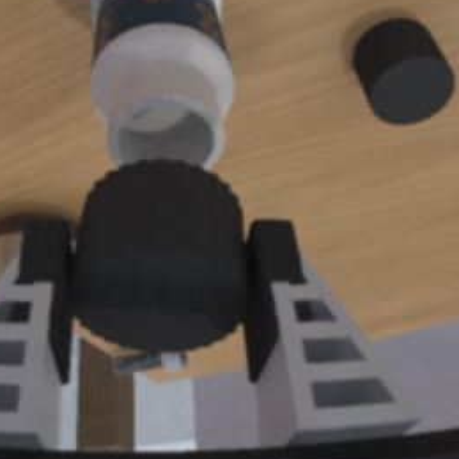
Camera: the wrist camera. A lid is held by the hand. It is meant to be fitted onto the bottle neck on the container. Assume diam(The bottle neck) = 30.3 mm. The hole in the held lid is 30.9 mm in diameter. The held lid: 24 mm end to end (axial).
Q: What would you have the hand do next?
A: Tilt the lid's rear end 4° right and 3° to the far side, pivoting on its leading end. Move the lid 2 mm right and 1 mm to the far side. Then guide it straight on.
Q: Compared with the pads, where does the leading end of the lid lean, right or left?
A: right
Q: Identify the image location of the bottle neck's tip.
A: [165, 144]
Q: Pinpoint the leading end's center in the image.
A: [162, 219]
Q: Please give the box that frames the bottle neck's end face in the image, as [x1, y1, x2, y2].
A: [108, 99, 222, 184]
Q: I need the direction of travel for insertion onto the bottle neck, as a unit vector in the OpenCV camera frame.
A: [0.00, -0.80, 0.60]
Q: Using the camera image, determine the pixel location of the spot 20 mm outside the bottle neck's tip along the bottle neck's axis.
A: [169, 202]
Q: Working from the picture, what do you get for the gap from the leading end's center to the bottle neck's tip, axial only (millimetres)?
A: 26
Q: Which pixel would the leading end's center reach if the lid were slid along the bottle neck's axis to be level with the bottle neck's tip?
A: [158, 141]
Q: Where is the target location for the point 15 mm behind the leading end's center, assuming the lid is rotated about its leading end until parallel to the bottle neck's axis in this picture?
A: [165, 275]
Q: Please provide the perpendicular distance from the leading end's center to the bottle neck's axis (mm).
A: 2
